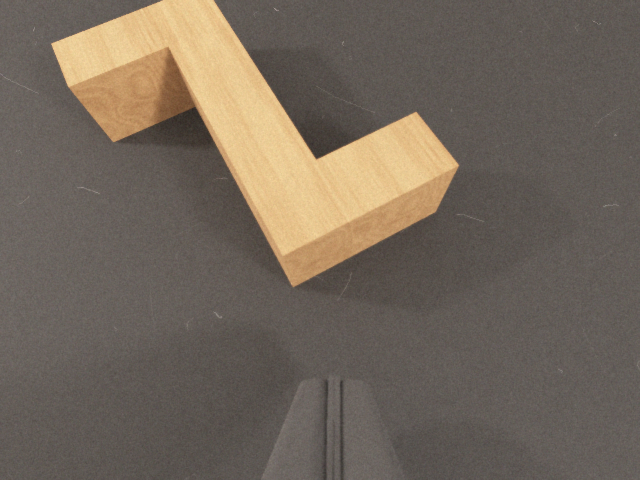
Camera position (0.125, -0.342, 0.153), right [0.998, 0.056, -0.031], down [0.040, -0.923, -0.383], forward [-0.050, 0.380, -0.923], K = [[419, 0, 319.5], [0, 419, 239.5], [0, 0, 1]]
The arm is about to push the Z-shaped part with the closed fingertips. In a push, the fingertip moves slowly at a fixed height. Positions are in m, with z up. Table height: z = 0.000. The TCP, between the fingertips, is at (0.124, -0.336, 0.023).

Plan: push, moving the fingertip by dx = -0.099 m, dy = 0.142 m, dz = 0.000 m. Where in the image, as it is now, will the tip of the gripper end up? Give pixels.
(119, 29)

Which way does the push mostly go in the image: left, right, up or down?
up

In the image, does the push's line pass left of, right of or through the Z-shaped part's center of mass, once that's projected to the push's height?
Left of it

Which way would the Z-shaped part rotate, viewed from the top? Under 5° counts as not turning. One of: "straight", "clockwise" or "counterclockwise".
clockwise

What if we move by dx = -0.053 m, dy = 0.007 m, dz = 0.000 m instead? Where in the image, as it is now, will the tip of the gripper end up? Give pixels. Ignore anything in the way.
(160, 359)

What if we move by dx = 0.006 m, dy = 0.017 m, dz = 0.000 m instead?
(355, 335)
